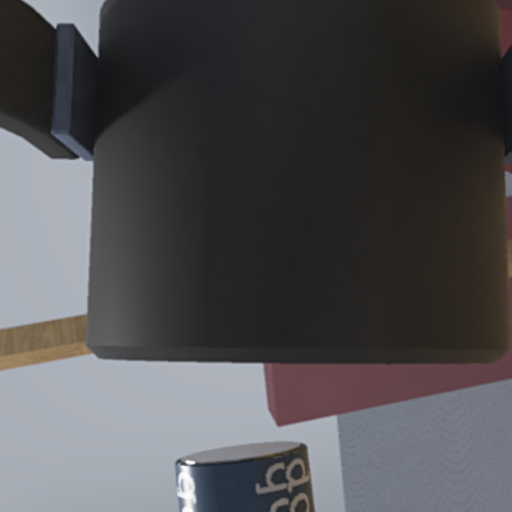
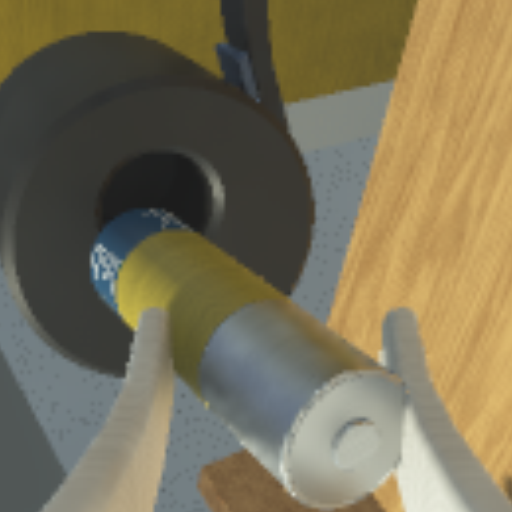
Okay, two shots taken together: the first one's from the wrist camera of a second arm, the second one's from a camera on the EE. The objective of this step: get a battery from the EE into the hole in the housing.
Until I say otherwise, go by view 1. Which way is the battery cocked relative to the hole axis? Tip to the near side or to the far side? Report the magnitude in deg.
near side, 1°
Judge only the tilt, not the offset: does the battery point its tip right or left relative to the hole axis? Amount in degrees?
left, 7°
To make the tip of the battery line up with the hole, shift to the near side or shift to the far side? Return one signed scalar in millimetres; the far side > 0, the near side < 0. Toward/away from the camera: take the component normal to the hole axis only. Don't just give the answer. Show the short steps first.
View 1: tip at x=240, y=451, hole at x=299, y=360
View 2: tip at x=140, y=259, hole at x=161, y=209
Let g be the gap along the axis, d the offset away from view 1's camera, and s the offset to the right in view 1
s ≈ -7.9 mm
In view 1 it looks 12.3 mm out along the axis: 1.0 g - 0.02 d = 12.3
In view 2 it looks 4.1 mm out along the axis: 0.41 g + 0.85 d + 0.34 s = 4.1
Solving: g = 12.3 mm, d = 2.0 mm
Answer: -2.0
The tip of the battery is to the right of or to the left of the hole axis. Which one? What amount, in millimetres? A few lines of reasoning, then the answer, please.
Tip at x=240, y=451, hole at x=299, y=360
Gap along the axis ≈ 12.3 mm
Pushed straight in, it lands at x=242, y=359
Its miss has a component of 57.0 px left
Scale that way ≈ 7.22 px/mm
Offset = 57.0 / 7.22 = 7.9 mm
Answer: left, 7.9 mm
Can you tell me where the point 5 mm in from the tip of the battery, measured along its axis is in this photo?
x=244, y=488
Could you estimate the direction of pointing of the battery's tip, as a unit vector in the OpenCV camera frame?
[-0.12, -0.98, 0.17]
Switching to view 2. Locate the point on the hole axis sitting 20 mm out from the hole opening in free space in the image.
x=194, y=248
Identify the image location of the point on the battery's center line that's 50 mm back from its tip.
x=287, y=385
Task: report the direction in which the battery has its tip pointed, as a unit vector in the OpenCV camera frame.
[-0.48, -0.35, 0.80]
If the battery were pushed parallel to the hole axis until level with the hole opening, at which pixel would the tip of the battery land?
x=123, y=234
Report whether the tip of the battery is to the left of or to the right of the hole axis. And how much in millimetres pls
left, 7.2 mm
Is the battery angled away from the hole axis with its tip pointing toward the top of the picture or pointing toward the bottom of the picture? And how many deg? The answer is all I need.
down, 1°
